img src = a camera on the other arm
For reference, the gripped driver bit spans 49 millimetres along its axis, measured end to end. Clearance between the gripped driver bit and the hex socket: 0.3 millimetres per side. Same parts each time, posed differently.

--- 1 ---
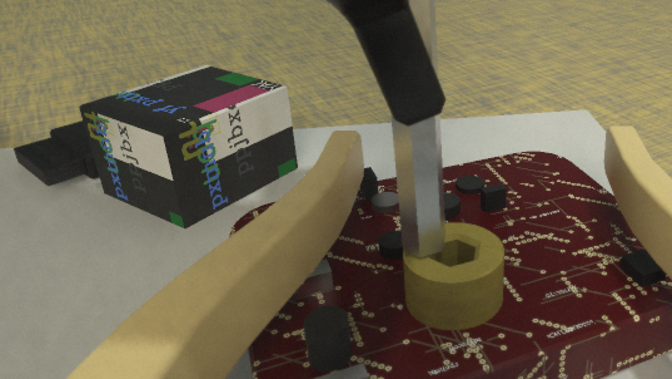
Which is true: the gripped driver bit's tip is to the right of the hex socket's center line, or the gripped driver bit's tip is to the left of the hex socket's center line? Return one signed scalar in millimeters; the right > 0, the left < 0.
-5.5
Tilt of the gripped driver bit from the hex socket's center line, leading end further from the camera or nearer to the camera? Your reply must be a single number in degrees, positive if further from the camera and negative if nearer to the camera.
+4.5
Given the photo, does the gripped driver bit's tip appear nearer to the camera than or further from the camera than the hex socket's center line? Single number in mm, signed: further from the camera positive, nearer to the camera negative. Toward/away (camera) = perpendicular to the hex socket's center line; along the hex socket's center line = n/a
+1.1
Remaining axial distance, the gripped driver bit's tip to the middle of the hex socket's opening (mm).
0.4 mm

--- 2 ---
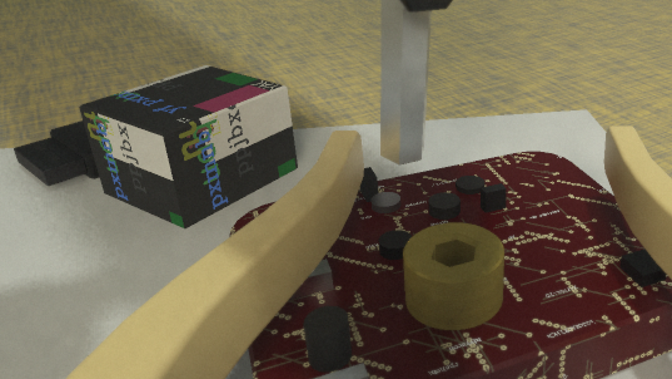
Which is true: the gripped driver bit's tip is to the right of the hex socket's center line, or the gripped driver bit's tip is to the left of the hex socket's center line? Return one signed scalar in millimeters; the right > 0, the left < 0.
-8.8
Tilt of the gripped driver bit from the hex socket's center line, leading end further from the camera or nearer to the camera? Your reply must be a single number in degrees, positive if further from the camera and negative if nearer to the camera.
+9.8
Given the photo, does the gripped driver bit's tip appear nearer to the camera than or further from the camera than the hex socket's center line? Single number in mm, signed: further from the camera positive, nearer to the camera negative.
+5.3
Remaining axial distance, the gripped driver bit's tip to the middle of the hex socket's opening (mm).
17.8 mm

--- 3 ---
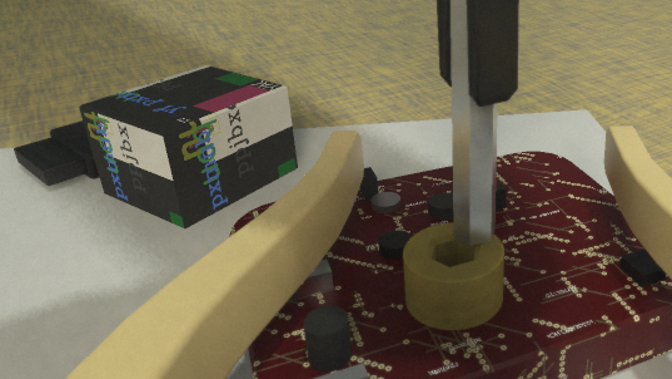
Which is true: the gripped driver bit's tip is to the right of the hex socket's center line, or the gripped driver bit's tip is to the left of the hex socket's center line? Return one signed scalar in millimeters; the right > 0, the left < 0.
+4.0
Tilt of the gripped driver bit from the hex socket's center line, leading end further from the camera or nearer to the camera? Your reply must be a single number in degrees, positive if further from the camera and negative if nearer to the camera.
0.0
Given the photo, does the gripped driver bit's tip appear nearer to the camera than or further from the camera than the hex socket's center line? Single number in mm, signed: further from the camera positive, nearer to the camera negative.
+4.0
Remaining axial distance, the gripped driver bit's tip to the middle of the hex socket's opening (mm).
0.1 mm

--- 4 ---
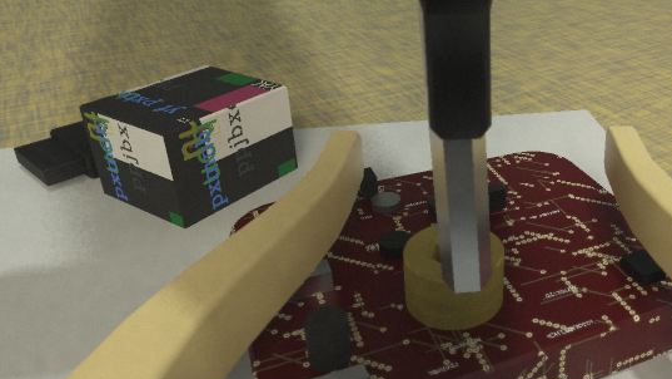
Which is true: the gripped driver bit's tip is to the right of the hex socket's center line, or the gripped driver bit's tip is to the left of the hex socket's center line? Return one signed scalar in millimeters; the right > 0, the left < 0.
+2.4
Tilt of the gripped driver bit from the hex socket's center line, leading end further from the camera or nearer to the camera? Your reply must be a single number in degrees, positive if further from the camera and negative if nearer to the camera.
+1.3
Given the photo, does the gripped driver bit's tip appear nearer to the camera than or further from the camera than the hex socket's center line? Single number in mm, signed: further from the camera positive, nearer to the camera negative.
-11.9
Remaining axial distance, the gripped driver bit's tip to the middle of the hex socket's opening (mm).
2.0 mm

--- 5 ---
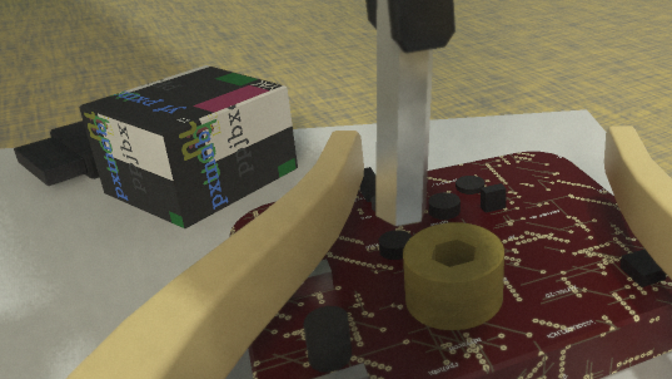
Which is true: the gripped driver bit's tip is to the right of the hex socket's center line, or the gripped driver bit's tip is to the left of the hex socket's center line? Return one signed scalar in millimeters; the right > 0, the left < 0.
-8.9
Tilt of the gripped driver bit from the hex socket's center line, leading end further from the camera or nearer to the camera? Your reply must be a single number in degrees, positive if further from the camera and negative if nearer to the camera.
+1.7
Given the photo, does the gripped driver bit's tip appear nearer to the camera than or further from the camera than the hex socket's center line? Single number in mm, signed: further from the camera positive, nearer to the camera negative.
-9.7
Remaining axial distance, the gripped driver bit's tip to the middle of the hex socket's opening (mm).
14.3 mm

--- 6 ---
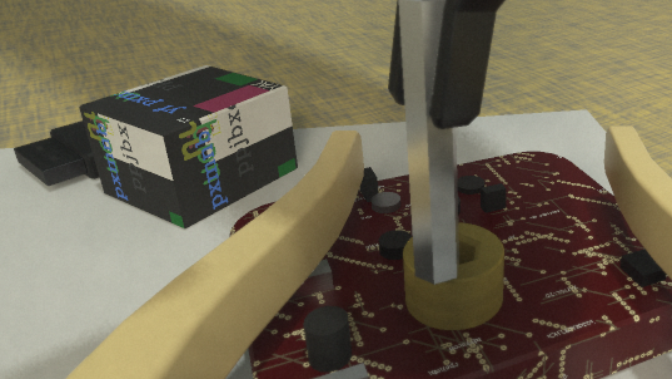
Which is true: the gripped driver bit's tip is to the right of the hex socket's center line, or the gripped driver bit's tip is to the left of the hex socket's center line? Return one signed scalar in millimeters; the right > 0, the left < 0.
-3.0
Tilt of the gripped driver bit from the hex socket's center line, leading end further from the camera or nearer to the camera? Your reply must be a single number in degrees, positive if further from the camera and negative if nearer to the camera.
-2.6
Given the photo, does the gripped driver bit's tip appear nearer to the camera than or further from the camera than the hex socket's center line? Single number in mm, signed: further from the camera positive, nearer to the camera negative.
-7.3
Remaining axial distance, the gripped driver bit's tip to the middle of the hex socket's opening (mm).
0.3 mm

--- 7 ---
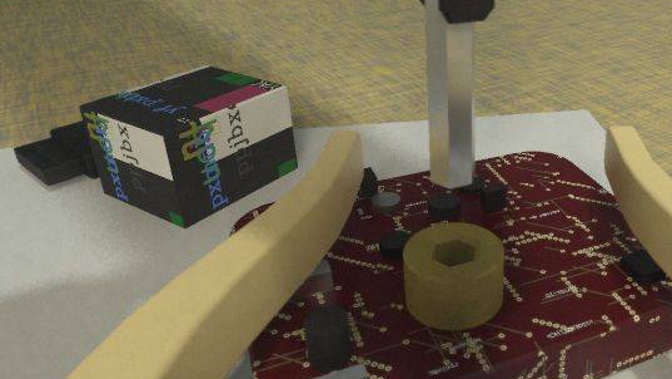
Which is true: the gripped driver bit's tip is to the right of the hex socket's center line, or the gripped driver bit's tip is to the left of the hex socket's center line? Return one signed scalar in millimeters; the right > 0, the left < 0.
0.0
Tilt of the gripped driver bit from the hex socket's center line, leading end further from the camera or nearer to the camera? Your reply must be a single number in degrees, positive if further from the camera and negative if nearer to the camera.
0.0
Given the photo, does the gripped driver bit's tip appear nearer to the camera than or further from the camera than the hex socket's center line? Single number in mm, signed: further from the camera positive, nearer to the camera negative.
0.0
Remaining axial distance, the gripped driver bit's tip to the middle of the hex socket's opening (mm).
15.0 mm

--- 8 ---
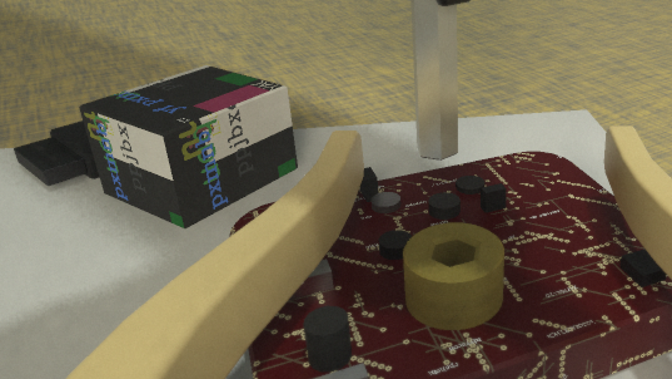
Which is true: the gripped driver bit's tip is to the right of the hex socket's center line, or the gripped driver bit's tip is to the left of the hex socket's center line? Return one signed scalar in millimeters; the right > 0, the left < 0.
-2.7
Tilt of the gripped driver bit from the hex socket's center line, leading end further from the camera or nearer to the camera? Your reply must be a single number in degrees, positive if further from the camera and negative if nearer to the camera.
+0.1
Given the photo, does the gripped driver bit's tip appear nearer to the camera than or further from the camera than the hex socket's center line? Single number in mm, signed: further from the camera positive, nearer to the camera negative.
+11.4
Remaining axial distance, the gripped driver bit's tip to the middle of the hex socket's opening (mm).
14.8 mm
